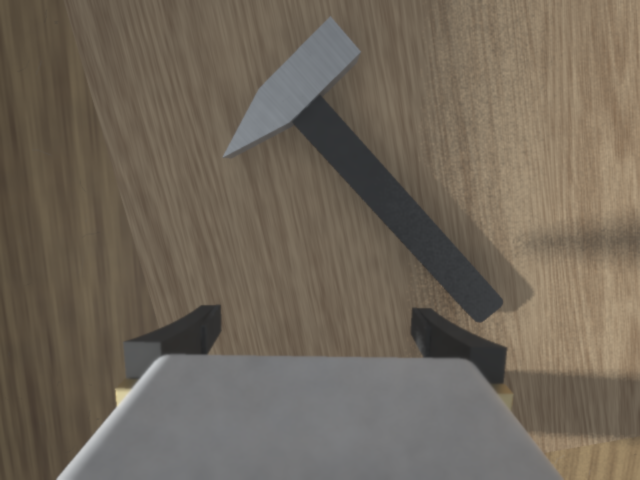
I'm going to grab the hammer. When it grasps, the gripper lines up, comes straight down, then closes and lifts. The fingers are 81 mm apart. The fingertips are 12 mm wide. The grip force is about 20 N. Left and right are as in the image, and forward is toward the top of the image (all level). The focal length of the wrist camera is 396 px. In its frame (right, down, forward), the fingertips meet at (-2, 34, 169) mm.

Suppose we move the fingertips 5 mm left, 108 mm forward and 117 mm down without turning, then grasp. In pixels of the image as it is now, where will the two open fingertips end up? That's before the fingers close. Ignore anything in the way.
(248, 98) and (369, 100)

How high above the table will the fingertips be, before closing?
7 mm

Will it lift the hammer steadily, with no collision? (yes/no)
yes

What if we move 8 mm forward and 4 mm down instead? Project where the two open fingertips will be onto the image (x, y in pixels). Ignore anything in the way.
(223, 296) and (409, 299)

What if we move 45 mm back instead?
(226, 412) and (406, 415)

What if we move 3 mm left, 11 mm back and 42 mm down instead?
(235, 306) and (385, 309)

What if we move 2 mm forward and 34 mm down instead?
(237, 288) and (395, 290)

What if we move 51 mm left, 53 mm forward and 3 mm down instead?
(93, 192) and (291, 195)

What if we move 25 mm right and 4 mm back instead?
(281, 327) and (469, 330)

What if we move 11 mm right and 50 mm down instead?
(263, 283) and (409, 285)
